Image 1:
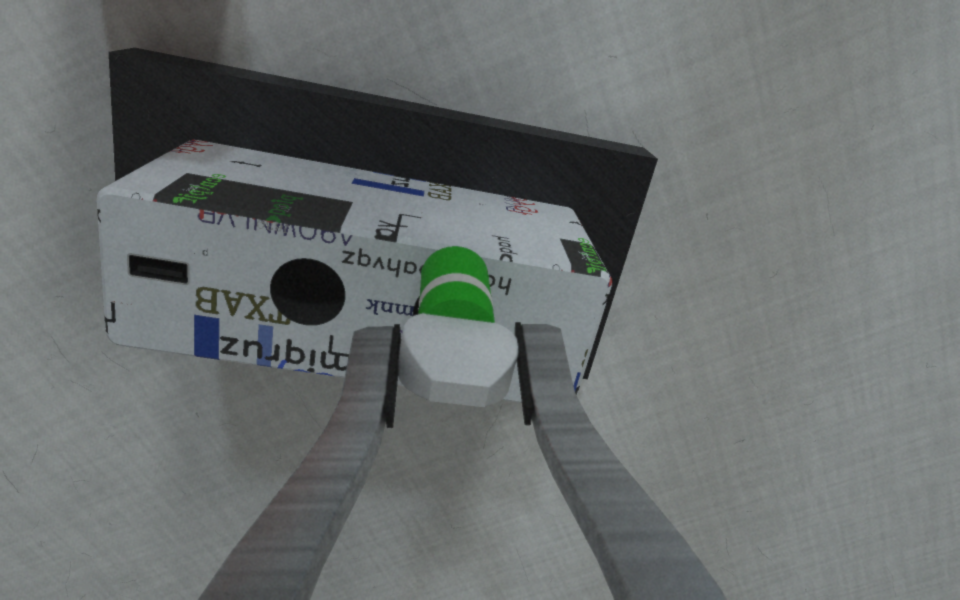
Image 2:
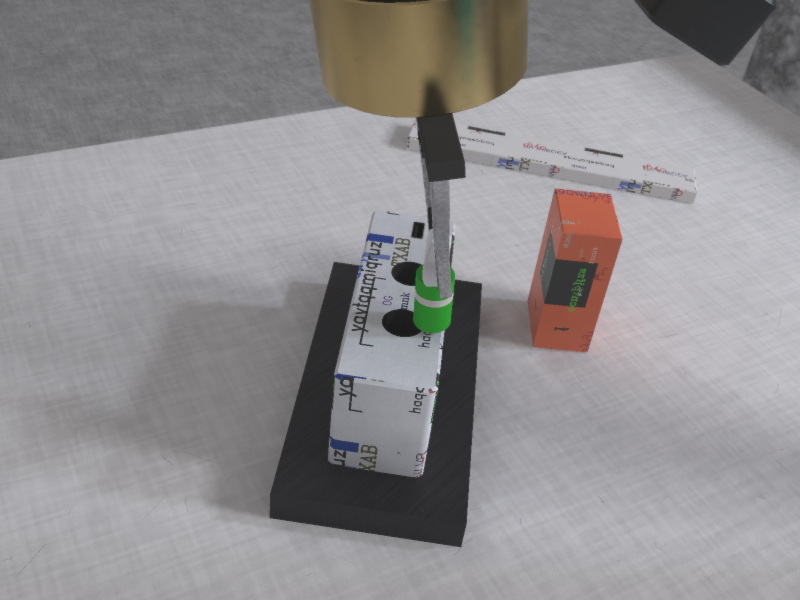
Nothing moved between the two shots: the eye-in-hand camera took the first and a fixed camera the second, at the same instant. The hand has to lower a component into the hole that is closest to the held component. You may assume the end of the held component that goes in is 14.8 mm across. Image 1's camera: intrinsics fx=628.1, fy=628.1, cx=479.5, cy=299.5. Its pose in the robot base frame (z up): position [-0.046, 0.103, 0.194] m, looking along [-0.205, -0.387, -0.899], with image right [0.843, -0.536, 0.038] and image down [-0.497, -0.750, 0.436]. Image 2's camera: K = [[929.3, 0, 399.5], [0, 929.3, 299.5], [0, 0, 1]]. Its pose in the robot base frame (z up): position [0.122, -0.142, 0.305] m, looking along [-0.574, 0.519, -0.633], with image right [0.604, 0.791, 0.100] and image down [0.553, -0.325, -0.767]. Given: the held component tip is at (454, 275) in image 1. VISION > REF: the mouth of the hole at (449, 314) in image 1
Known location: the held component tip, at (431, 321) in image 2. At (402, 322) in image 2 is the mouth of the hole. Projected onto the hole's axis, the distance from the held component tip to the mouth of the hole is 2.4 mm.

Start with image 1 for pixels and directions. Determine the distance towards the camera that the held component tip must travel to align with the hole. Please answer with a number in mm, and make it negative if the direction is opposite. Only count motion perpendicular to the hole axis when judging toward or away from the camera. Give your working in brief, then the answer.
Image 1: leading end at (454, 275), hole at (449, 314)
Image 2: leading end at (431, 321), hole at (402, 322)
Let g be the gap along the axis, d the offset away from image 1's camera, and s the offset to the right in image 1
s ≈ 1.2 mm
In image 1 it looks -8.8 mm out along the axis: 0.46 g + 0.89 d - 0.01 s = -8.8
In image 2 it looks 2.2 mm out along the axis: 0.76 g - 0.1 d - 0.64 s = 2.2
Solving: g = 2.4 mm, d = -11.1 mm
So: -11.1

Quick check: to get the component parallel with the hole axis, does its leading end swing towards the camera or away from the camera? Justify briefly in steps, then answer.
If it were straight, the component would be seen about 24° from end-on
It's seen about 27° from end-on
Its tail end leans 27 - 24 = 3° away from the camera, so its leading end points towards the camera
So: away
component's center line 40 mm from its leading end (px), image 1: (458, 385)
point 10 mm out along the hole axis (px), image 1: (449, 335)
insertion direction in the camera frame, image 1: [-0.04, -0.44, 0.90]
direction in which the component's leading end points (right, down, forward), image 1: [-0.05, -0.49, 0.87]
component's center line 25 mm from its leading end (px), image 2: (435, 272)
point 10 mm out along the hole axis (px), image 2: (405, 303)
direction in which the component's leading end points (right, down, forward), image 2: [-0.04, 0.76, 0.65]
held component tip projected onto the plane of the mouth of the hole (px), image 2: (431, 325)
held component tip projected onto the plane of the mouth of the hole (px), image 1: (454, 270)

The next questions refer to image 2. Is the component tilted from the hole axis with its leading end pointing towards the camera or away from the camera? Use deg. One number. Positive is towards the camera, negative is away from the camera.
-1

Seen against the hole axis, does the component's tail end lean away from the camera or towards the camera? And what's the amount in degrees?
towards, 1°

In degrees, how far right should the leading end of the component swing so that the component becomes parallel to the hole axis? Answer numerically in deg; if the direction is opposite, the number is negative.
-3
